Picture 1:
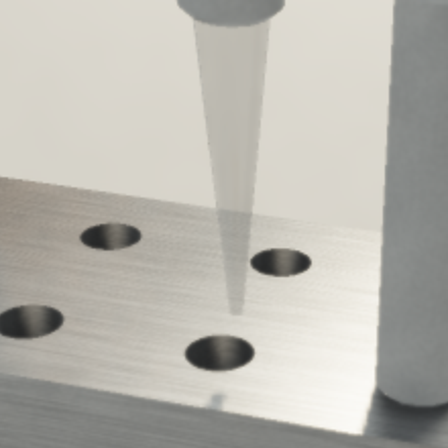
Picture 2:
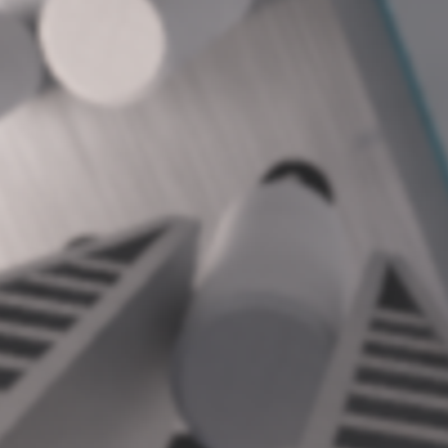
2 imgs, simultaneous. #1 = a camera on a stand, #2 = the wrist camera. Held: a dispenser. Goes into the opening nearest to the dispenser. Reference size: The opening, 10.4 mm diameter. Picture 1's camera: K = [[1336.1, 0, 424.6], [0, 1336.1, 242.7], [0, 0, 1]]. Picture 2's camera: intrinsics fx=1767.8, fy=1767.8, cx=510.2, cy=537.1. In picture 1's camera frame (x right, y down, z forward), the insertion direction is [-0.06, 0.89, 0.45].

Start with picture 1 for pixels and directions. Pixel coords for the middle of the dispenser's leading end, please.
(236, 311)
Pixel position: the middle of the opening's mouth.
(219, 352)
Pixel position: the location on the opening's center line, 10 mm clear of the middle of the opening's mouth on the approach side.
(219, 293)
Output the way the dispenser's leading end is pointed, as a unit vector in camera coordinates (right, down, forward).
[-0.07, 0.83, 0.55]
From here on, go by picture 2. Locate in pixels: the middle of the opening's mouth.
(295, 196)
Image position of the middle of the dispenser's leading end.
(292, 182)
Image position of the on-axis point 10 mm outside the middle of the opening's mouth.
(286, 213)
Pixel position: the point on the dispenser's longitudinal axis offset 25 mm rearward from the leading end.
(287, 212)
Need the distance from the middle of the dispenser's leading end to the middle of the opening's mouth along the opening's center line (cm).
0.86
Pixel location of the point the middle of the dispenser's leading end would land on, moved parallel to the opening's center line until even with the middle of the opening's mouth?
(299, 169)
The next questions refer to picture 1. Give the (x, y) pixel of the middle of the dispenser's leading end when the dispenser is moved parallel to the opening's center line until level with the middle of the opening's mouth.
(236, 362)
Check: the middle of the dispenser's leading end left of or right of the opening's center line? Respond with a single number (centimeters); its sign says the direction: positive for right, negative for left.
0.24
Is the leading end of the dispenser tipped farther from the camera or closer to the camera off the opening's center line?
farther
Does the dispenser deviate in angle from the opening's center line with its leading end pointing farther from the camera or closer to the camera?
farther
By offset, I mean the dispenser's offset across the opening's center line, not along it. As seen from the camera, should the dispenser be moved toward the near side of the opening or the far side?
far
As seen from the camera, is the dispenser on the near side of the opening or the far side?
near
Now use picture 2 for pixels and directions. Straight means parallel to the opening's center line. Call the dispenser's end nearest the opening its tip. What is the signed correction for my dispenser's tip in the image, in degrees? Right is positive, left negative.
6°
